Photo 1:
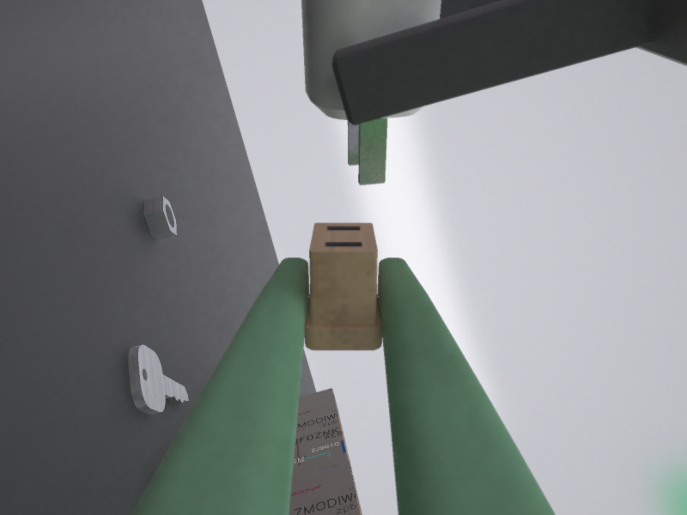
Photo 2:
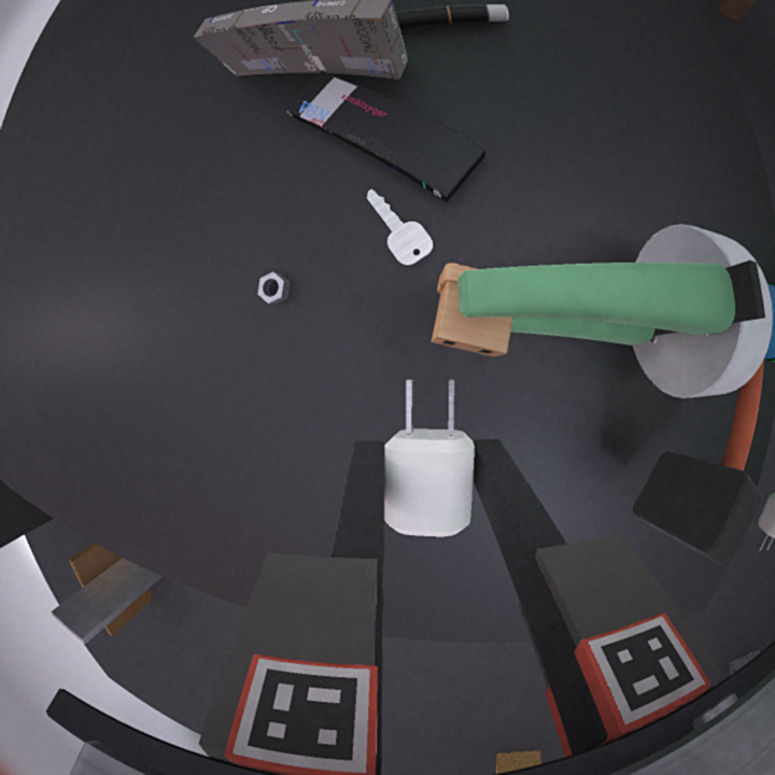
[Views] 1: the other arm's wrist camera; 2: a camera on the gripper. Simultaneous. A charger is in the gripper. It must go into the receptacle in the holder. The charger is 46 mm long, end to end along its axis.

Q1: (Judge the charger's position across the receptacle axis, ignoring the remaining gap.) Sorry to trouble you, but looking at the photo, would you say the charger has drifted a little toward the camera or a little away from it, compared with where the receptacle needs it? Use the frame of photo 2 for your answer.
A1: toward
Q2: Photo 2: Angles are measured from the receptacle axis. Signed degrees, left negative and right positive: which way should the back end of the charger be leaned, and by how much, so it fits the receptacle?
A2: -12°
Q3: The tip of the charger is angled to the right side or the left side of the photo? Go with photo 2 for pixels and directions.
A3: It is angled to the left side.
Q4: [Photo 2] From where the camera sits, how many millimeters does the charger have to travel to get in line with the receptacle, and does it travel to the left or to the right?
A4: 9.4 mm, to the right
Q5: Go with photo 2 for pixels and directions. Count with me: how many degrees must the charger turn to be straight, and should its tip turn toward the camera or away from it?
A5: 2 degrees, away from the camera.
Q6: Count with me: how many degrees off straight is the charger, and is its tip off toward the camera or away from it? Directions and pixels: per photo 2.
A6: 2 degrees, toward the camera.
